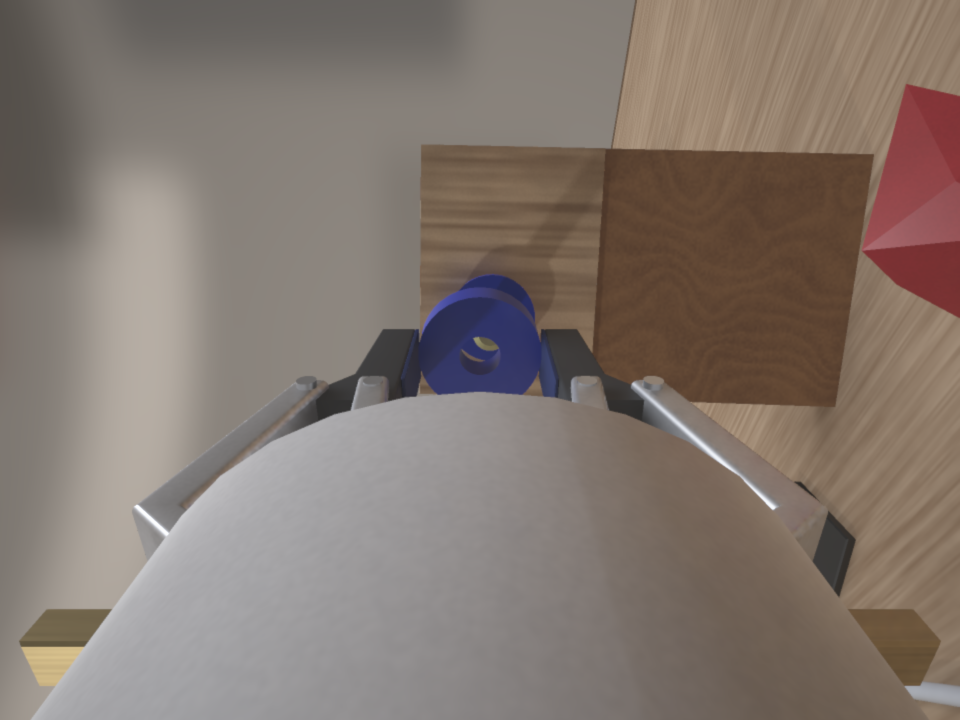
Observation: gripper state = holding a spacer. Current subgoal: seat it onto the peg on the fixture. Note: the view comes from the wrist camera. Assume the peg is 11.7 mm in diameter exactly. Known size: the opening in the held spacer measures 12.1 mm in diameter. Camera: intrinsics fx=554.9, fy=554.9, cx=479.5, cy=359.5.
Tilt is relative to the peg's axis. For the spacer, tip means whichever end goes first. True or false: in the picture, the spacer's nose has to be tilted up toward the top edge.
False
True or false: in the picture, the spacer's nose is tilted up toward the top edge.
True
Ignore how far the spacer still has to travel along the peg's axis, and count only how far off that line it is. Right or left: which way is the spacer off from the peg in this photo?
It's off to the left.
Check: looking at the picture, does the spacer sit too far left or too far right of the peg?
Too far left
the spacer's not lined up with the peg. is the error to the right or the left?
to the left
